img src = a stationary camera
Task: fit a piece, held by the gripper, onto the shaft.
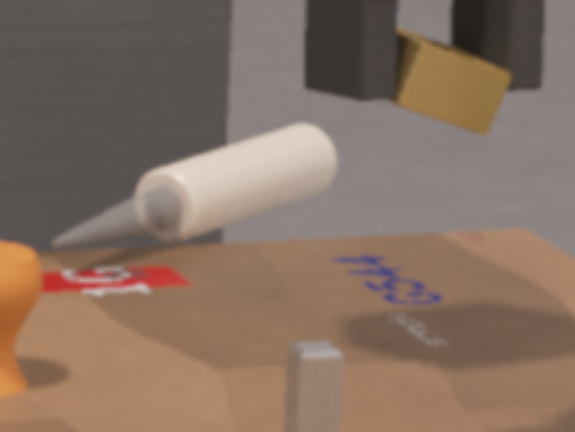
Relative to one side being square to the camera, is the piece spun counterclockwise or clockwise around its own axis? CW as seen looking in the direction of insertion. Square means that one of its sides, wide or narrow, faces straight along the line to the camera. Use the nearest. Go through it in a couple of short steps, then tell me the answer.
Across its bottom, its midline runs from (366, 90) to (457, 121)
Square to the camera, that would run from (357, 84) to (467, 127)
So it's rolled about 36° counterclockwise
=> counterclockwise
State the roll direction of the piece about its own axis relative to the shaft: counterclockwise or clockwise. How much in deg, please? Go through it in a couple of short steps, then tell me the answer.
Across its bottom, its midline runs from (366, 90) to (457, 121)
Matched to the shaft, that would run from (360, 86) to (463, 124)
So it's rolled about 14° counterclockwise
=> counterclockwise, 14°
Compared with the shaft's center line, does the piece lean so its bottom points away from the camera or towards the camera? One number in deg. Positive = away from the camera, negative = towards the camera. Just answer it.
-8
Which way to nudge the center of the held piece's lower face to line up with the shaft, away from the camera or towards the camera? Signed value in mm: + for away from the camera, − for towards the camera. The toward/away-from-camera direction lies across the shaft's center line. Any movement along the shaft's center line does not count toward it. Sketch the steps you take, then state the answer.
Bottom at (412, 105), shaft at (315, 346)
Gap along the axis ≈ 38.7 mm
Pushed straight on, it lands at (400, 322)
Its miss has a component of 27.6 px away from the camera
Scale that way ≈ 1.54 px/mm
Offset = 27.6 / 1.54 = 17.9 mm
=> -17.9
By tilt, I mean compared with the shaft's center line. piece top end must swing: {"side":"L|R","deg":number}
{"side":"L","deg":19}
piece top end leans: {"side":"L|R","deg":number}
{"side":"R","deg":19}
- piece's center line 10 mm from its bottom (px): (435, 51)
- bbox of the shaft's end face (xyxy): [294, 340, 336, 351]
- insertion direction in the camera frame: [-0.01, 0.95, 0.30]
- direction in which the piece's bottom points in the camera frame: [-0.36, 0.91, 0.21]
